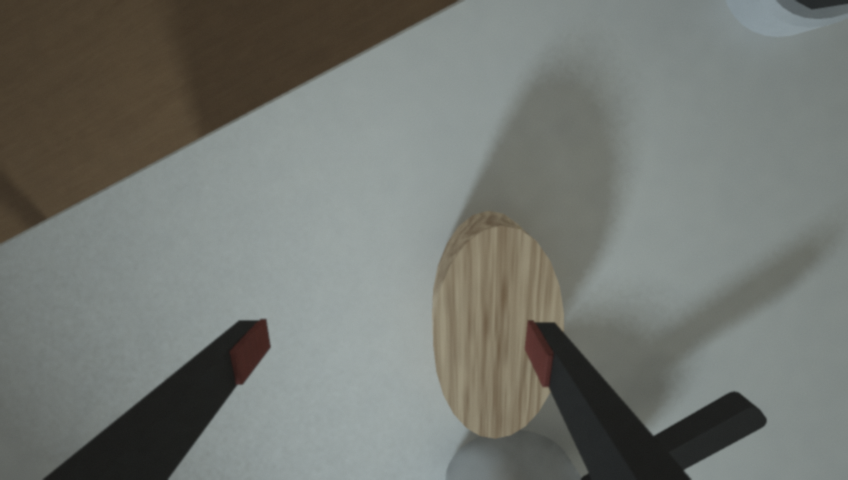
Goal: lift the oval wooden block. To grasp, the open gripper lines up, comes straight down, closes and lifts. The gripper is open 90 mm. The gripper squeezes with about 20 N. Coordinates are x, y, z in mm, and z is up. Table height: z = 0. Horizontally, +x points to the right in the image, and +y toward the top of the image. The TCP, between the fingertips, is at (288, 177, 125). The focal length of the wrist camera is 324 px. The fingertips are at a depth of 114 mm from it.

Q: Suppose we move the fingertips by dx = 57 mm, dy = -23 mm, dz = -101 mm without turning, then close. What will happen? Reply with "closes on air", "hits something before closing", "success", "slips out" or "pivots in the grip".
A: success

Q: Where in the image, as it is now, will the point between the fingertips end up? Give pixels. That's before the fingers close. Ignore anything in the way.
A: (496, 277)

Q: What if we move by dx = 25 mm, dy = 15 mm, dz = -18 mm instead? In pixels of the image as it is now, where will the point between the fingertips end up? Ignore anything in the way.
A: (464, 273)

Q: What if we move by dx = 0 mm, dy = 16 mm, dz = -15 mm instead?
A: (399, 274)
